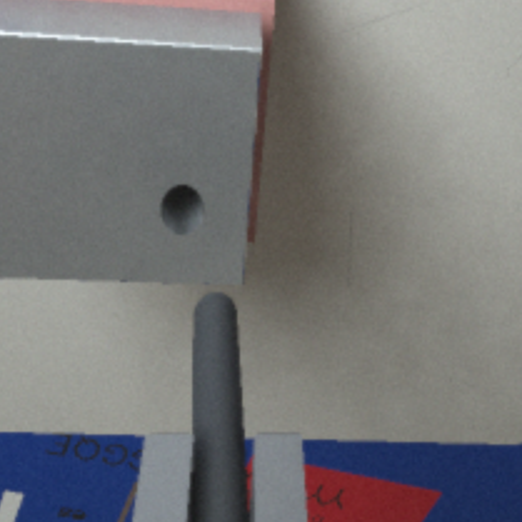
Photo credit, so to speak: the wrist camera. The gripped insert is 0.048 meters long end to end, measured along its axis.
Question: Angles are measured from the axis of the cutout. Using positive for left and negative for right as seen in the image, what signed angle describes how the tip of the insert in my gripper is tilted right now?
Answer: 3.1°

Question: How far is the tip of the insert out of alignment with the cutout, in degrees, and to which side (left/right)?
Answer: 3.1 degrees, left

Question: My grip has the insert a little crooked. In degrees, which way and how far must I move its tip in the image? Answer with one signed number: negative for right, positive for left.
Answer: -3.1°

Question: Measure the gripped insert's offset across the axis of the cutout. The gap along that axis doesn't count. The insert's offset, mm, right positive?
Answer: 7.8 mm

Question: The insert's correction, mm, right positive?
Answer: -7.8 mm

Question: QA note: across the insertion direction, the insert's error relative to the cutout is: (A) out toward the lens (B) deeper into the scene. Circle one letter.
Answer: B

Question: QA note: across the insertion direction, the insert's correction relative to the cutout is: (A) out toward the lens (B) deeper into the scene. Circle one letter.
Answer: A
